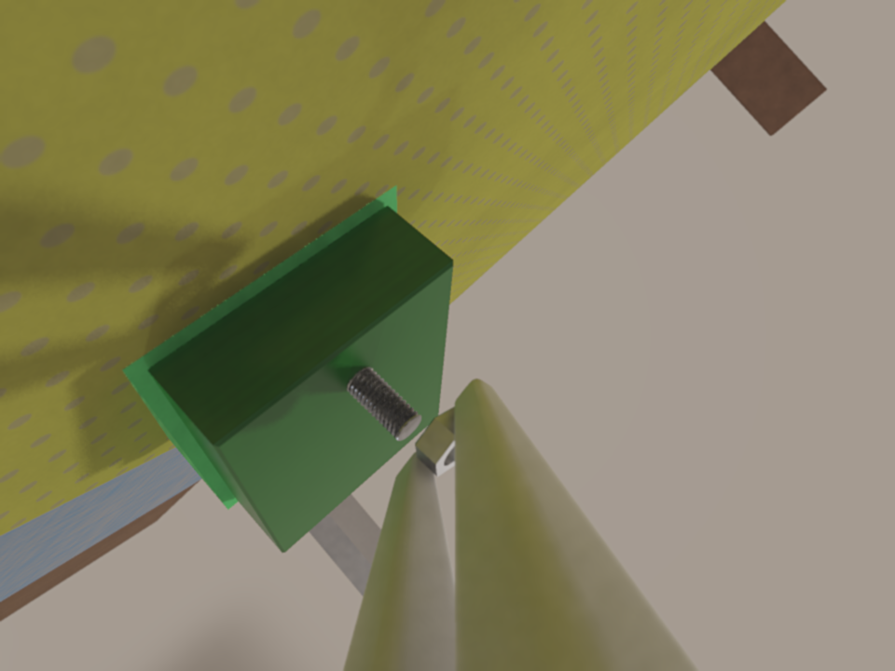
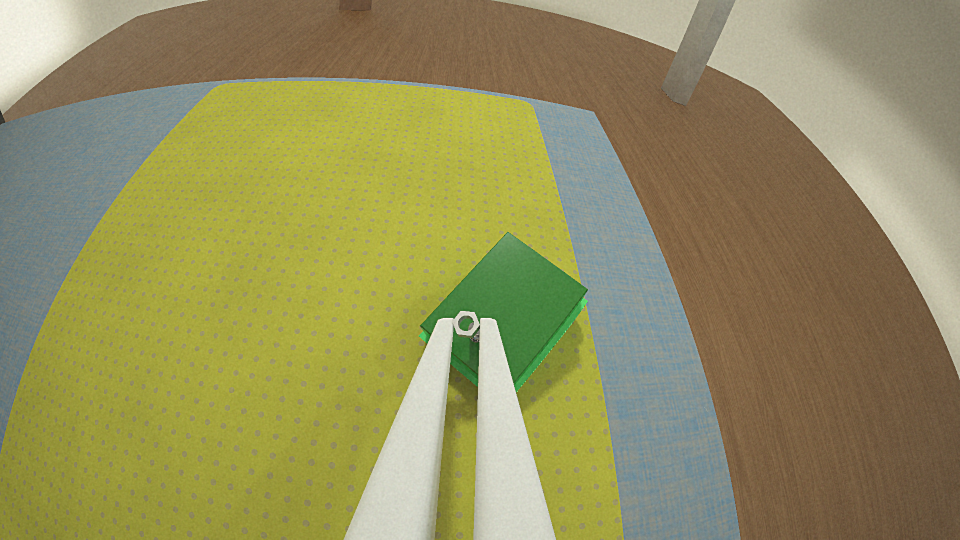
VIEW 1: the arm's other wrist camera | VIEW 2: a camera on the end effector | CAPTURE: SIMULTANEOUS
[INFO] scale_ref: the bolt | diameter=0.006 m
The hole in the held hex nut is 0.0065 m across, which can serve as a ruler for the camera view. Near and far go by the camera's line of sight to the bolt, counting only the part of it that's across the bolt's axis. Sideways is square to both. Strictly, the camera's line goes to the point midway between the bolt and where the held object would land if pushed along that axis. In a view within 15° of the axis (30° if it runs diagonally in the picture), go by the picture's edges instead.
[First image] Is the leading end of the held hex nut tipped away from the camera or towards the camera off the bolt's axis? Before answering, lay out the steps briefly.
If it were straight, the held hex nut would be seen about 75° from end-on
It's seen about 72° from end-on
Its back end leans 75 - 72 = 3° towards the camera, so its leading end points away from the camera
So: away

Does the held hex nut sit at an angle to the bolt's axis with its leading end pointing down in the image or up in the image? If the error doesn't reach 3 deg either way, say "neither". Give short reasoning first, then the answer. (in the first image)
Leading end at (435, 431)
10 mm back along its center line: (479, 470)
If it were straight, that would be at (478, 472)
The difference has a component of 2.0 px up in the image
At about 6.21 px/mm, that's 2.0 / 6.21 = 0.3 mm
Its back end leans asin(0.3 / 10) = 2° that way, so its leading end points down in the image
So: neither
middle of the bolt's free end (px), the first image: (409, 428)
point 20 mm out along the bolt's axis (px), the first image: (495, 512)
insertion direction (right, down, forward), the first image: [-0.71, -0.62, 0.33]
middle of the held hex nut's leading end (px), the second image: (467, 326)
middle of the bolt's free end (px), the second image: (475, 328)
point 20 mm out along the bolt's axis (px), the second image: (472, 313)
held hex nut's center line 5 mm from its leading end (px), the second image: (465, 323)
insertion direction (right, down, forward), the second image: [0.04, 0.41, 0.91]
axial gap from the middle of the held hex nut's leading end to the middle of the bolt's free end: 3.8 mm
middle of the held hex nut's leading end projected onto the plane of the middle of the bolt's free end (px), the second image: (468, 328)
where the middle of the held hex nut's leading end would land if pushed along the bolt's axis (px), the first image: (419, 415)
